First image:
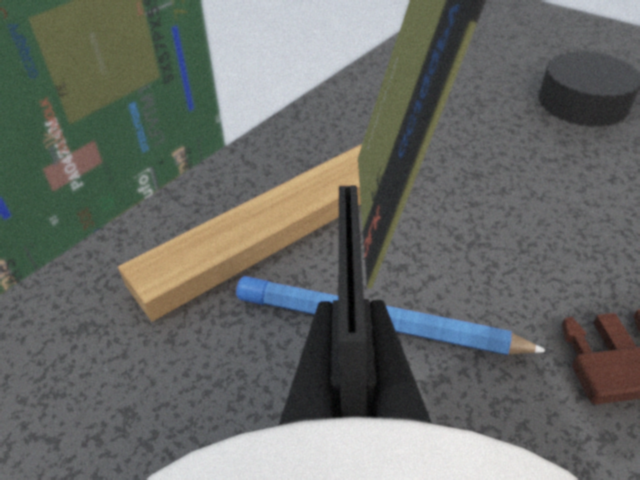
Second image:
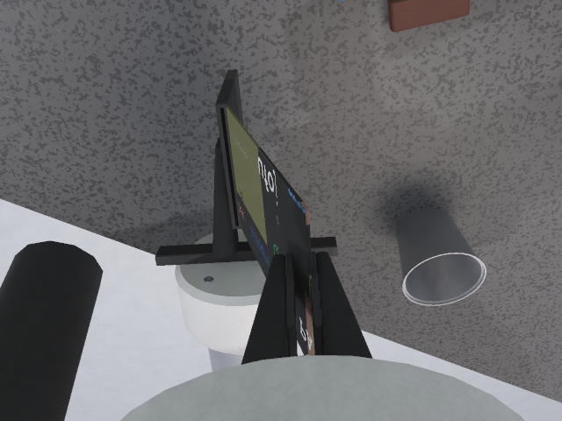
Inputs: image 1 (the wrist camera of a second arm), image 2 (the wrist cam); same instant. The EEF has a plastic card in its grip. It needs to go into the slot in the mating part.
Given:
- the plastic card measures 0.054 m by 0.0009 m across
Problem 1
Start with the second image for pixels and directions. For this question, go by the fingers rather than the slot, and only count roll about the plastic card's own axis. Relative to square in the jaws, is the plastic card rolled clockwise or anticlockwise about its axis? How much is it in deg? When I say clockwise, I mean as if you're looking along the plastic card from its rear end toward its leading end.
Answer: 0°
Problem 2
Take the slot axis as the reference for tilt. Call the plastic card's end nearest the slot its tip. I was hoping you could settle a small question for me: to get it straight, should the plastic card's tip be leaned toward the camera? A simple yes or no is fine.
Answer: Yes
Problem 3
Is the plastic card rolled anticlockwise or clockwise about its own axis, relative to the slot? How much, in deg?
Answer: 0°
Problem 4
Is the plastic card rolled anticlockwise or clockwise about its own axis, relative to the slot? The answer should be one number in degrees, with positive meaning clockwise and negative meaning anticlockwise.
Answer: 0
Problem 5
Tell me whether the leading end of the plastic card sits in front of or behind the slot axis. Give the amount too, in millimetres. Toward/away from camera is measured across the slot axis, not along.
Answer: 3.7 mm in front
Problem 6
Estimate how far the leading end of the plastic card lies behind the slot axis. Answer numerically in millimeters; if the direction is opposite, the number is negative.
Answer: -3.7
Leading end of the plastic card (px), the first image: [362, 211]
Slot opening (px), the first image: [349, 246]
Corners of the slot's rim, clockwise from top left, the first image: [345, 189], [350, 189], [356, 329], [347, 329]
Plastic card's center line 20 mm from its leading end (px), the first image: [393, 124]
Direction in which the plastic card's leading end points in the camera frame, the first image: [-0.26, 0.82, 0.52]
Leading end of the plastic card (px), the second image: [235, 171]
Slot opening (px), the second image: [230, 170]
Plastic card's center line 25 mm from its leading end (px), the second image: [251, 198]
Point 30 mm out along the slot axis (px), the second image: [222, 206]
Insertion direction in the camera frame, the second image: [0.00, -0.50, 0.86]
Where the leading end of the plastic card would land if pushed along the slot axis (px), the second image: [236, 164]
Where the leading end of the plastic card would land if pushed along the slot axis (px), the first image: [363, 238]
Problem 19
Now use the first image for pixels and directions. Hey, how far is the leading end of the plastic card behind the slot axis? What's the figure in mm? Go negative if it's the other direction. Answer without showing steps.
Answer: 3.0
